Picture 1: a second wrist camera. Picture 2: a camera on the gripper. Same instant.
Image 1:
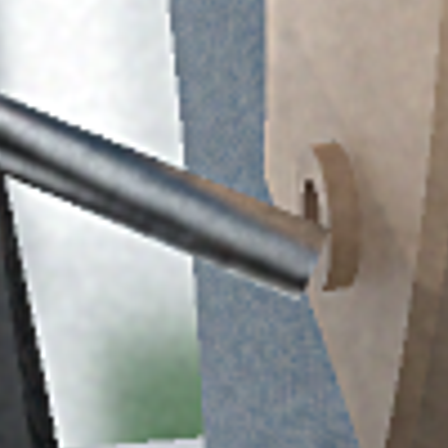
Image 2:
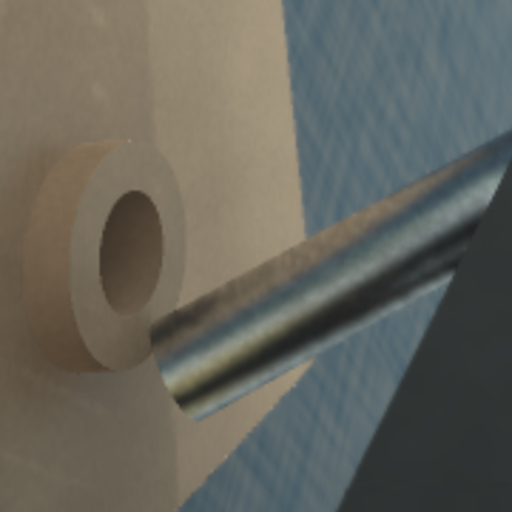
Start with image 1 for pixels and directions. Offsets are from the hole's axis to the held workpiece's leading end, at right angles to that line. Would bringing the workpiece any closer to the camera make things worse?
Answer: Yes
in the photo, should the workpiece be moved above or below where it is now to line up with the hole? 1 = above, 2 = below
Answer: 1
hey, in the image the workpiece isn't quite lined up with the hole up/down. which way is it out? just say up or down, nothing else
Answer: down
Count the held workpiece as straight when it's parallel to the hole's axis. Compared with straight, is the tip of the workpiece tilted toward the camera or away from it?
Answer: The tip is tilted 7° toward the camera.
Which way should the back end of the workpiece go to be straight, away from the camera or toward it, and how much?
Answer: Toward the camera, 7 degrees.
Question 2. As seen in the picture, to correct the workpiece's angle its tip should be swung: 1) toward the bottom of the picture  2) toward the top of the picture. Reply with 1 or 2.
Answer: 2
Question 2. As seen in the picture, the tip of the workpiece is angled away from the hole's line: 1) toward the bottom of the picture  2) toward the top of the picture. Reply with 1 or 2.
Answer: 1
